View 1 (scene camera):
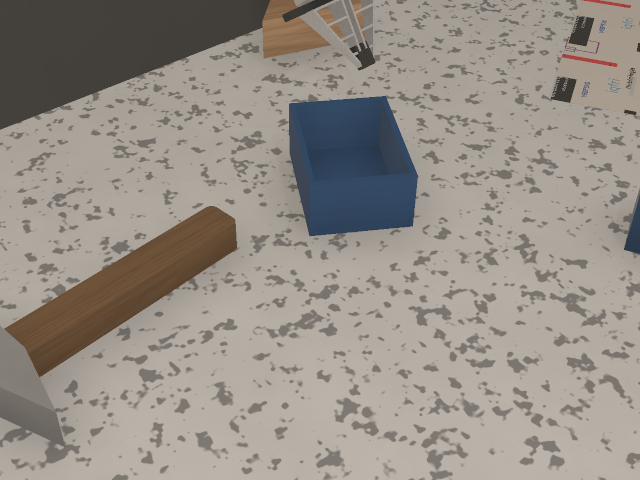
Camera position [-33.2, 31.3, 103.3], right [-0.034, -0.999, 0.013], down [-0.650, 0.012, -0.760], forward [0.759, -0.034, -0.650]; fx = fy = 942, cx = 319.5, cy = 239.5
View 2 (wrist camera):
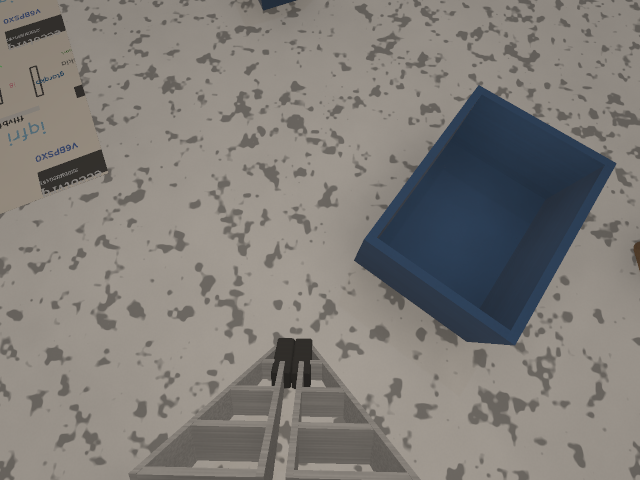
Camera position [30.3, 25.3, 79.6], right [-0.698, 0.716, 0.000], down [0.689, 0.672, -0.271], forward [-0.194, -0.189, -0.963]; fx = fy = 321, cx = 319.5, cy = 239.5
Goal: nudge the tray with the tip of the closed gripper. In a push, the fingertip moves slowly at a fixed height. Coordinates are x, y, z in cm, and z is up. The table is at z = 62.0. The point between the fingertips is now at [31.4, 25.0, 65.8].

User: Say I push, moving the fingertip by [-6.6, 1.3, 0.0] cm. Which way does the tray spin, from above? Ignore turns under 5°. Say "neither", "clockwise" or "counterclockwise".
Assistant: neither

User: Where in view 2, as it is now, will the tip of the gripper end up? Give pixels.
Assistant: [423, 253]

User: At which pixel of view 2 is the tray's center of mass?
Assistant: [468, 219]

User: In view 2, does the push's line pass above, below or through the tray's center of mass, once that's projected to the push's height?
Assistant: Through it
